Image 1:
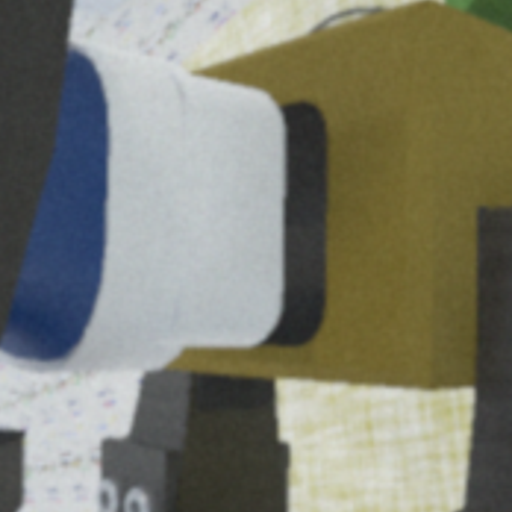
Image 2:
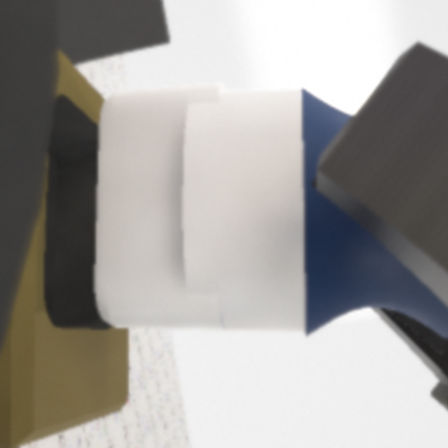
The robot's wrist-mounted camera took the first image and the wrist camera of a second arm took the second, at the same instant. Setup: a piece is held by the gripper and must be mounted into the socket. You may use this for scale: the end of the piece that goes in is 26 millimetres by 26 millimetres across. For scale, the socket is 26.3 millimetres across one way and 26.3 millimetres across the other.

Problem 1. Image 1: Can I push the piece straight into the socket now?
Yes. It's lined up and straight, so push it straight in.

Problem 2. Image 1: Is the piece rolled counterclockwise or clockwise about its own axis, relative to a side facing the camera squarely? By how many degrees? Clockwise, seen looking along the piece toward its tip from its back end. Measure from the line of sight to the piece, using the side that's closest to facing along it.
counterclockwise, 8 degrees

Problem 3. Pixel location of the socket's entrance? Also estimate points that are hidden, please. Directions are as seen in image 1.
[244, 227]

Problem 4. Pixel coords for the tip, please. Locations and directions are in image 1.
[206, 223]

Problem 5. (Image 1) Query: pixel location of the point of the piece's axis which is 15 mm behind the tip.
[87, 211]

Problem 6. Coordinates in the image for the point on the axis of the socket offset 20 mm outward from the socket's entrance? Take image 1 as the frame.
[90, 212]

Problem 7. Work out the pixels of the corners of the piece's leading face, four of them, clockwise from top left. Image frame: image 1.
[147, 130], [284, 93], [280, 340], [141, 334]

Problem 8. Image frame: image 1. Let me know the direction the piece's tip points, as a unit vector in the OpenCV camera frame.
[0.78, 0.03, 0.62]

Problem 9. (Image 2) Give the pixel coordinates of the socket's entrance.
[87, 221]

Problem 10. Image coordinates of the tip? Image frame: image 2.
[129, 220]

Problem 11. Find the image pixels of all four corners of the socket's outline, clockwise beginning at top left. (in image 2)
[52, 82], [120, 146], [116, 330], [42, 327]

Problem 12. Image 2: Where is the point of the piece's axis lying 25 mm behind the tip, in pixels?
[341, 216]

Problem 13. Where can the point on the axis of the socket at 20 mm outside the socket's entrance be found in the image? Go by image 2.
[251, 217]

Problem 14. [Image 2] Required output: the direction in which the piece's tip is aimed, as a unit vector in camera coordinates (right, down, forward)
[-0.97, 0.00, 0.23]

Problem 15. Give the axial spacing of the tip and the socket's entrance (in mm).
5 mm

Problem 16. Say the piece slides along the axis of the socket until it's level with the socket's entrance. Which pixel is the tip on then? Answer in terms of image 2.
[87, 221]

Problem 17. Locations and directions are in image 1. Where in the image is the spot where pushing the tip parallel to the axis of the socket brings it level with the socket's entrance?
[244, 227]
